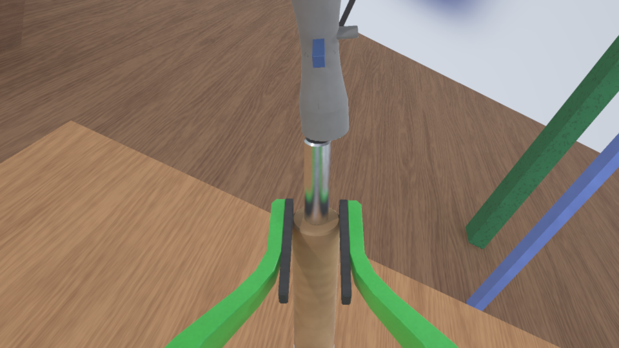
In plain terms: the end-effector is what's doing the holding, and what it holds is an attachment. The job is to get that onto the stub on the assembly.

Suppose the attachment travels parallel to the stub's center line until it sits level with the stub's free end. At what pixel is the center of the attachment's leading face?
(325, 132)
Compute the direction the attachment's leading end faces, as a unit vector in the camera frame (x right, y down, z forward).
[0.08, 0.81, 0.58]
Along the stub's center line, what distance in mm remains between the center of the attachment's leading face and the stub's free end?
1.0 mm
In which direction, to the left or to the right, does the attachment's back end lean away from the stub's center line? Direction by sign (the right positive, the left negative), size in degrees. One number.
-5
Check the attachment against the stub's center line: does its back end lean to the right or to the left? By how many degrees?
left, 5°
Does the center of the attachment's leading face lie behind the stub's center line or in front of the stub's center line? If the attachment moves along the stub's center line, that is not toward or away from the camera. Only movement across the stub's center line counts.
behind
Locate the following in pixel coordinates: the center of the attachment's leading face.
(325, 129)
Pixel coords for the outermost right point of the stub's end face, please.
(329, 138)
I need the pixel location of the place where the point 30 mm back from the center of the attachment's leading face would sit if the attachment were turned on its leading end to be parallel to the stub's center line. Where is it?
(328, 9)
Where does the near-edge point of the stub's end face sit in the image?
(317, 144)
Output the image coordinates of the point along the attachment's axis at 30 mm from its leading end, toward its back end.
(317, 11)
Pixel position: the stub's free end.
(317, 138)
